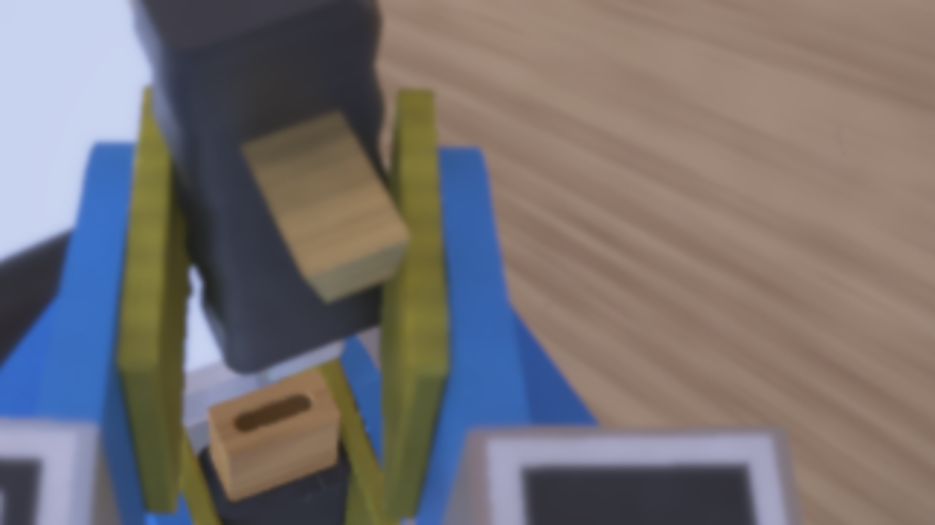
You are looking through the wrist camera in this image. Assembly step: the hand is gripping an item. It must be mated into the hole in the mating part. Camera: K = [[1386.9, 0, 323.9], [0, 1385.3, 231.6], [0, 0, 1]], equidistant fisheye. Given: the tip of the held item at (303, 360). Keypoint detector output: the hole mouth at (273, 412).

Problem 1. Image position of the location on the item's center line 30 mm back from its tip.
(269, 119)

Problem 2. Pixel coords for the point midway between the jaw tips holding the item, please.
(286, 180)

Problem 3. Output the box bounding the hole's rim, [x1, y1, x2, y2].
[234, 392, 312, 431]

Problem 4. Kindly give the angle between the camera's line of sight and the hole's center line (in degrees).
28 deg

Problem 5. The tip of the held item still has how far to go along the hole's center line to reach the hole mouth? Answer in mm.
11.9 mm

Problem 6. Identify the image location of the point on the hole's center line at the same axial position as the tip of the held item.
(273, 343)

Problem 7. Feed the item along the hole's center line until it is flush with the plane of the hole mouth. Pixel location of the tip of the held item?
(300, 428)

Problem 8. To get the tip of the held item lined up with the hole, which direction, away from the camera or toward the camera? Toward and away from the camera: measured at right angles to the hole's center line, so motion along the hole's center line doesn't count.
away

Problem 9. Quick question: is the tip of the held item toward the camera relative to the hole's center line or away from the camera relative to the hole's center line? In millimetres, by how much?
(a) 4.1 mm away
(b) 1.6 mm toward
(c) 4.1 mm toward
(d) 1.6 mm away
b

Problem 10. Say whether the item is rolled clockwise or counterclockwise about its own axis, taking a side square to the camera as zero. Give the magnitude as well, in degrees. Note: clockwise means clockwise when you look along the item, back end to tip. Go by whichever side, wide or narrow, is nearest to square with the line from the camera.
counterclockwise, 15 deg

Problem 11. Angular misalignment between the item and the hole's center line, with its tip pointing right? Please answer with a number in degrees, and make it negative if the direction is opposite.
5

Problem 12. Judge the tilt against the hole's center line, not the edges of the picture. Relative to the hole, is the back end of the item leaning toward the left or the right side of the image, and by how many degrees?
Toward the left side, 5 degrees

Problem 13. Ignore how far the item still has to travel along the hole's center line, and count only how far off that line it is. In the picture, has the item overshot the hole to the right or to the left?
It has overshot to the right.

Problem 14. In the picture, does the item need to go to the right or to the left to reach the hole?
It needs to go to the left.

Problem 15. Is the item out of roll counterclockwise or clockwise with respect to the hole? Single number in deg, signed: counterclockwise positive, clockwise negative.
-1

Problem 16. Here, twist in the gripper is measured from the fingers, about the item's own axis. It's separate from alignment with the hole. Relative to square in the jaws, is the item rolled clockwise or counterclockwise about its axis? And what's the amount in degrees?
counterclockwise, 22 deg
